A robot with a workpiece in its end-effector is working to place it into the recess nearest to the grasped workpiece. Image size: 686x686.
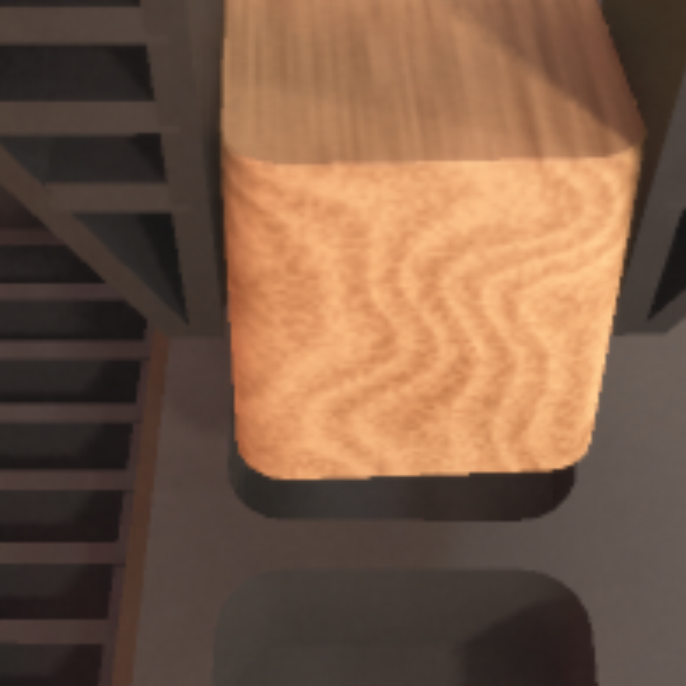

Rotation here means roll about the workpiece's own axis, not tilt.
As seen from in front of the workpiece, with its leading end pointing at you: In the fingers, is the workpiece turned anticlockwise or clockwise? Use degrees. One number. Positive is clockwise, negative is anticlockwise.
2
